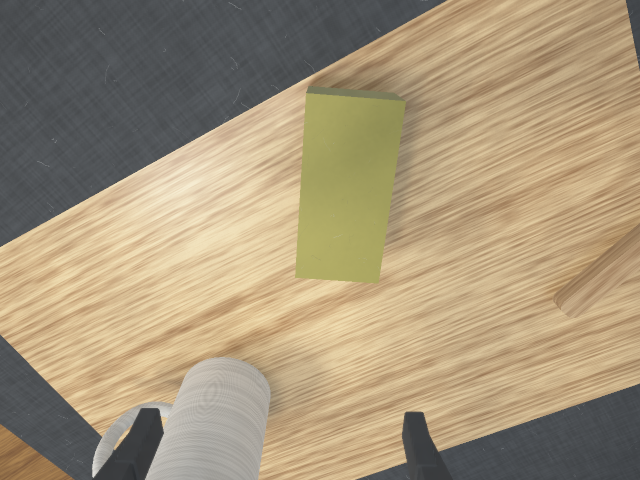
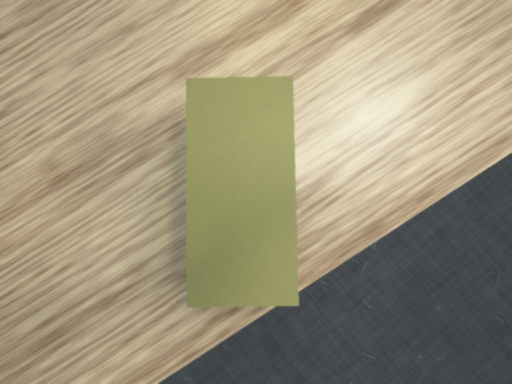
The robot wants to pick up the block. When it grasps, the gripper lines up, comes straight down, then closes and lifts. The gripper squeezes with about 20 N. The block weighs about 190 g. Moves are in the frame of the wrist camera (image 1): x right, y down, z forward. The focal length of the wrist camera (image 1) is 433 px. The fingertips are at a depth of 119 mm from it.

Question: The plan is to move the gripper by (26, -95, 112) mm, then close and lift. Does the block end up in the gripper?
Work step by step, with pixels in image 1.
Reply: Open fingertips: (288, 153) and (412, 155)
Their height above the table: 35 mm
Way in: clear.
The fingers overlap it by 5 mm from their tips.
Width at the pads: 49 mm
Once gripped, the pads press on it head-on.
Weight: about 190 g
Center of mass: (344, 186), 22 mm horizontally from the middle of where it's gripped
The pads can hold that.
Answer: Yes.
